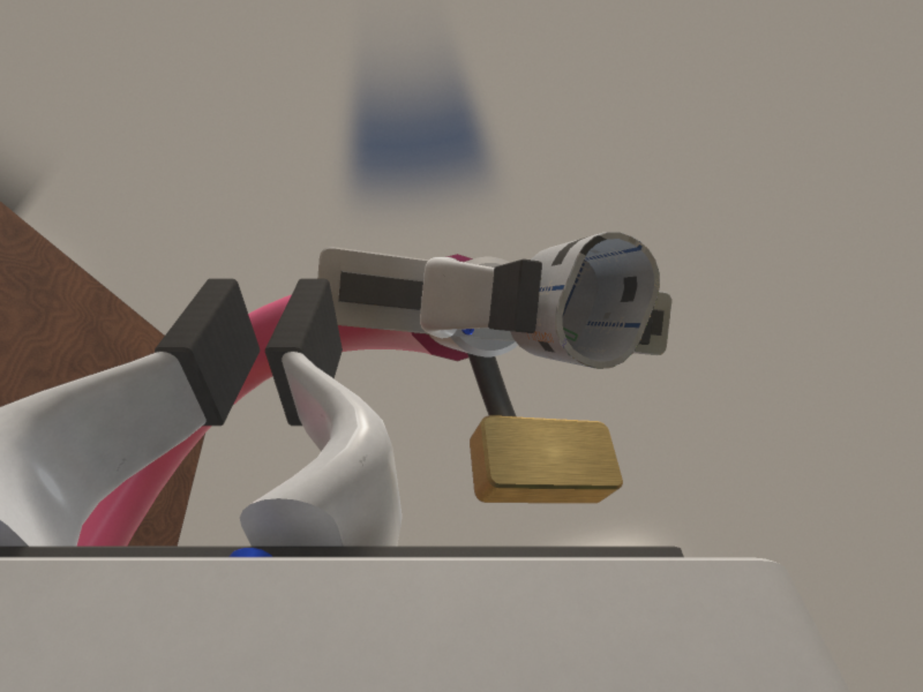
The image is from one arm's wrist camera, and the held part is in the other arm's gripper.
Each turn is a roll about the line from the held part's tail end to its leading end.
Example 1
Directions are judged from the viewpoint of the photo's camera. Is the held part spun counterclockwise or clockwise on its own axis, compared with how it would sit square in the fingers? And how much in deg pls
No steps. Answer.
Clockwise, 18 degrees
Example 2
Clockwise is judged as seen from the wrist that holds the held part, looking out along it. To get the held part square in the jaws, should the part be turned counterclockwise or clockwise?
Clockwise
